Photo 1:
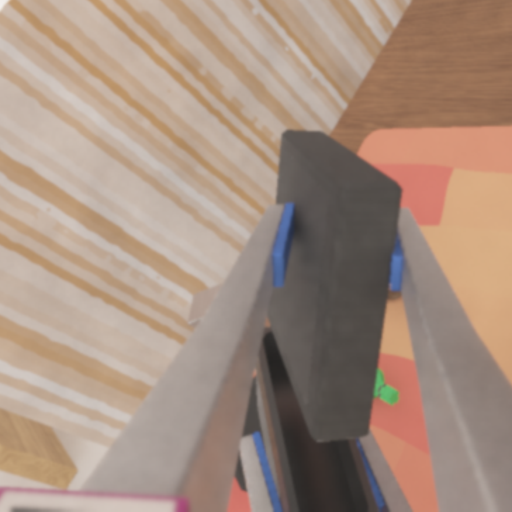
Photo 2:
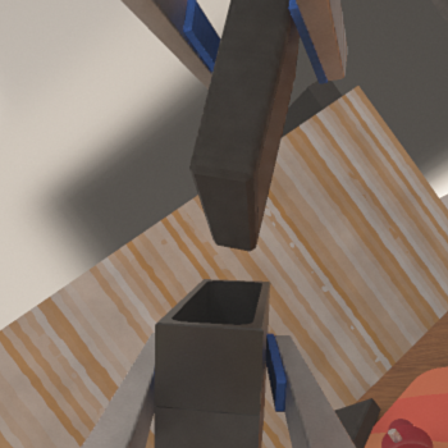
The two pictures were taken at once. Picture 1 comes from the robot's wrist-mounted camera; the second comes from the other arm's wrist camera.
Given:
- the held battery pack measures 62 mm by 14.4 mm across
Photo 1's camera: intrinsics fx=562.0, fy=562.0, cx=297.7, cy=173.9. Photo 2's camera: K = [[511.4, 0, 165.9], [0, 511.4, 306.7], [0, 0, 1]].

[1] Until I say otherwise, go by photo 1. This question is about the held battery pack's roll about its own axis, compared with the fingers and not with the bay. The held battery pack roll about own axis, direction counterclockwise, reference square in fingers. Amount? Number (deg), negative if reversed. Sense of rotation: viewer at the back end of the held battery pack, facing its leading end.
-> 18
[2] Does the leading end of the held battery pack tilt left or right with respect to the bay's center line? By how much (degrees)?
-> Left, 4 degrees
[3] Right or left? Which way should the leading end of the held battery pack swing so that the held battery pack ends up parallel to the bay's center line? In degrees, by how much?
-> Right, 4 degrees
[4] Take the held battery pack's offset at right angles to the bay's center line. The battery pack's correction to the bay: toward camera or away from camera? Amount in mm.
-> Toward camera, 0.8 mm.
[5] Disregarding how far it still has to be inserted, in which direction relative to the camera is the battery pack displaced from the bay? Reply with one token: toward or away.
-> away
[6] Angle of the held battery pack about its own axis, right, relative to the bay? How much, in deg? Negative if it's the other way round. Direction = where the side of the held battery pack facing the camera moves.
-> 0
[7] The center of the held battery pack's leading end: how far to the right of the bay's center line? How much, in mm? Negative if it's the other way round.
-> -0.3
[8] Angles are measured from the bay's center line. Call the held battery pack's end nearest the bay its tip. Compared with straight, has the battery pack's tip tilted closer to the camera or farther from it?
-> Closer to the camera.
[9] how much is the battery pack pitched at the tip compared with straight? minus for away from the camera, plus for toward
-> +21°
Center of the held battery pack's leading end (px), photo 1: (308, 367)
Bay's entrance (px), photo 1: (308, 412)
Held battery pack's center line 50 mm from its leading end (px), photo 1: (326, 199)
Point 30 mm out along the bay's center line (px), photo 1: (310, 349)
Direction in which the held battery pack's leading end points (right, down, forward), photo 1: [-0.09, 0.97, 0.24]
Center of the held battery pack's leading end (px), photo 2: (227, 220)
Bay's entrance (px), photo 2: (225, 297)
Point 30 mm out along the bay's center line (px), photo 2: (228, 187)
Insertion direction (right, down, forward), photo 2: [-0.01, 0.98, 0.19]
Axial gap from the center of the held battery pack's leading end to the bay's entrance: 21.2 mm
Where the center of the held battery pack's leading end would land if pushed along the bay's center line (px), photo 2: (225, 297)
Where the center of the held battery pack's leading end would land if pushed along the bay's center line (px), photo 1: (307, 410)
